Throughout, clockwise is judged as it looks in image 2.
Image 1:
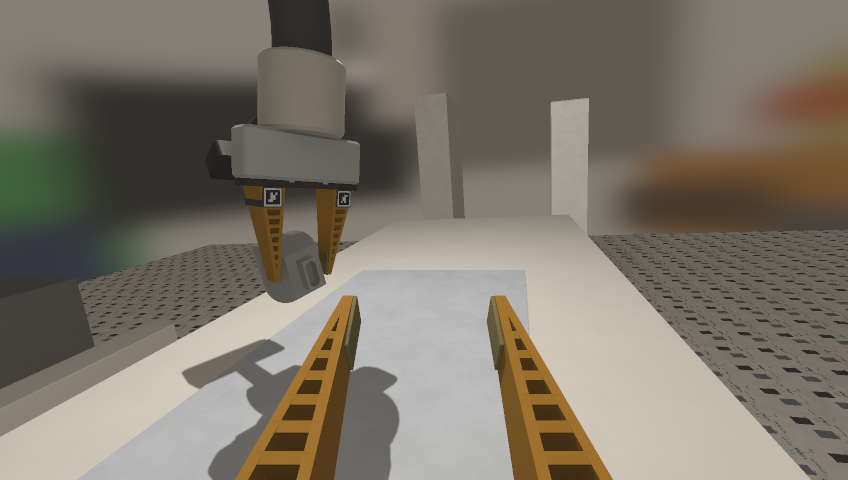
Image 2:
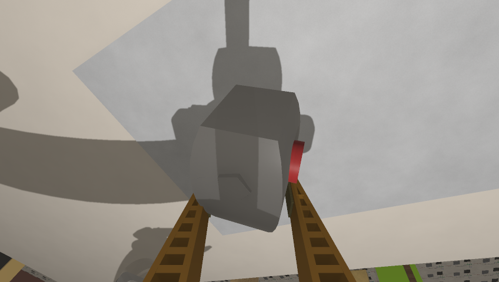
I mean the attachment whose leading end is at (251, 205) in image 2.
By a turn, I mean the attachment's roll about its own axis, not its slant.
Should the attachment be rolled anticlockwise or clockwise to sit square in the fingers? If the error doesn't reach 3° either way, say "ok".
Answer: Anticlockwise
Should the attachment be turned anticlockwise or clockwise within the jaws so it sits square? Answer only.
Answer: Anticlockwise
